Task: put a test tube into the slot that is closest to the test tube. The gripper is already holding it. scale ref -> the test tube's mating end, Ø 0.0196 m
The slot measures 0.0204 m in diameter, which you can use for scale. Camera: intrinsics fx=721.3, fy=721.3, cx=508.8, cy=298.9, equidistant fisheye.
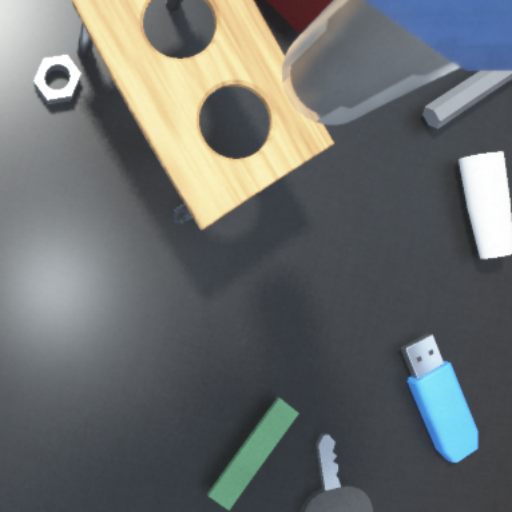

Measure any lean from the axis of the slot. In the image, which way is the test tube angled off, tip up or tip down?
Tip up

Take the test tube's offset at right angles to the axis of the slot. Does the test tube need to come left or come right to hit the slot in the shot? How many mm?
Left, 3 mm

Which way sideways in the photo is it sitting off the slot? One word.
right

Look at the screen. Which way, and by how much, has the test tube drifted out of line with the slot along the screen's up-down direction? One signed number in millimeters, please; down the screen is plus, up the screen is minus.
+3 mm

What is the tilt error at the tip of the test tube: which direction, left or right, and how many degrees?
Right, 5°
